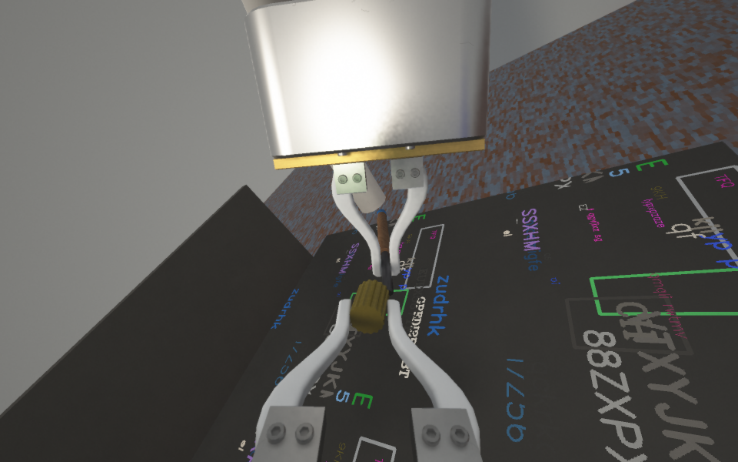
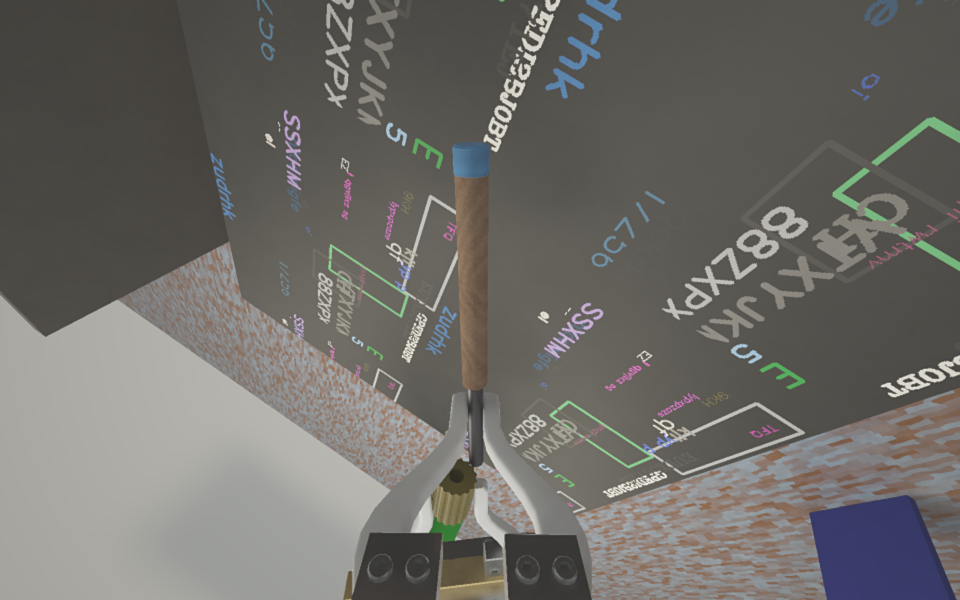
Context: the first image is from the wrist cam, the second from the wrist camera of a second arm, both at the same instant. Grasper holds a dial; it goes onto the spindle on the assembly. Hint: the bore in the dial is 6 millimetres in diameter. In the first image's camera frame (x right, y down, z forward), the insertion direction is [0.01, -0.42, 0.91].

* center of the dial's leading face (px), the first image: [373, 292]
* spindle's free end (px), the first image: [388, 293]
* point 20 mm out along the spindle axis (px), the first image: [390, 319]
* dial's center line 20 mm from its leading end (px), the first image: [366, 319]
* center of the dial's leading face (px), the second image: [456, 475]
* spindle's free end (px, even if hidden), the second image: [476, 462]
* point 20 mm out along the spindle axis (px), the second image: [476, 492]
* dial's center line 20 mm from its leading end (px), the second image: [450, 505]
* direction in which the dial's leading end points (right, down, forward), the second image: [0.16, -0.86, -0.48]
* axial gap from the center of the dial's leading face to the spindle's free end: 3.5 mm
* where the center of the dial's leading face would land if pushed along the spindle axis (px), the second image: [456, 470]
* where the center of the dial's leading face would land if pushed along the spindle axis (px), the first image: [373, 288]
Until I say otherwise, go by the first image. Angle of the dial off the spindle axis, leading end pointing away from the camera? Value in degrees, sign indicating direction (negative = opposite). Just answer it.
1
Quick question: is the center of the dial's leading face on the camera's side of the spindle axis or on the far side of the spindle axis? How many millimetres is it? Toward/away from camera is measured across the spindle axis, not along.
camera's side, 3.1 mm
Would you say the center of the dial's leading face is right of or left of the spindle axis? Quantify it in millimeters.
left, 7.8 mm
